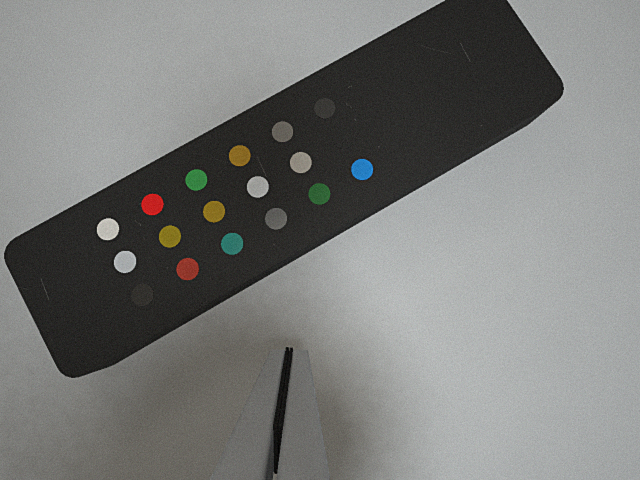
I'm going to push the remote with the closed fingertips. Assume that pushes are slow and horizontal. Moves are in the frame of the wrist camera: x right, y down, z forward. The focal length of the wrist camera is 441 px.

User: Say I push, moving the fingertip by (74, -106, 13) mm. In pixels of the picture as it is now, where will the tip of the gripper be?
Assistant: (502, 56)

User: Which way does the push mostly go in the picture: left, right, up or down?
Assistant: up

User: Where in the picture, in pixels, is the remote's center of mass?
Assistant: (292, 176)

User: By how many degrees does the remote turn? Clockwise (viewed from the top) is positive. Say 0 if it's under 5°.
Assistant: -13

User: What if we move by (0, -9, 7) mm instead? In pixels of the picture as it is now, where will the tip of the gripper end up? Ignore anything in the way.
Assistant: (290, 335)

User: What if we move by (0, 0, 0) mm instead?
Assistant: (289, 366)
